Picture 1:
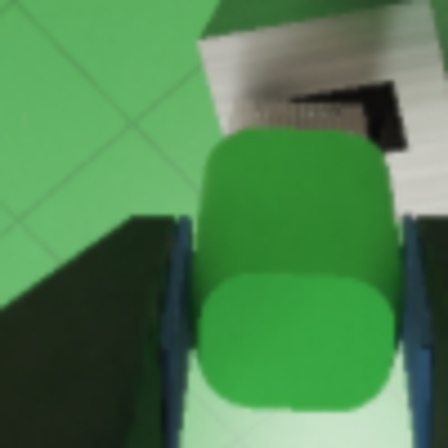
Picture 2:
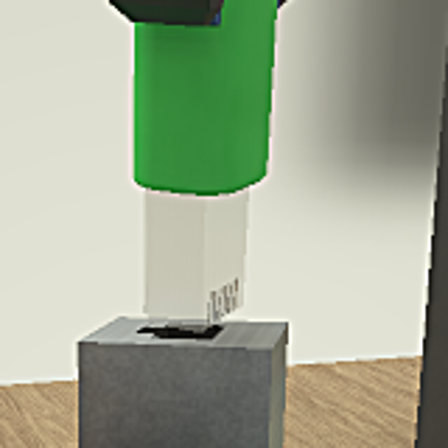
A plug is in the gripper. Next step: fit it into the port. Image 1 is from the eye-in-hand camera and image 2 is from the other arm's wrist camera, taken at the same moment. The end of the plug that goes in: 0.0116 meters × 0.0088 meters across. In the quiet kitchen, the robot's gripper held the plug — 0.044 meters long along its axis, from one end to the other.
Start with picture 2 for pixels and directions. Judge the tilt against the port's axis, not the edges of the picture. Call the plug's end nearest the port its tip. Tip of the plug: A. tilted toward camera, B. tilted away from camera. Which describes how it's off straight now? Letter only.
B

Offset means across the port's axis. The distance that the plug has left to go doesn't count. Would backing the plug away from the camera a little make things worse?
Yes

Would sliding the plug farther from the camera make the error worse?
Yes

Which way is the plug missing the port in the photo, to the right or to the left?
It's missing it to the right.
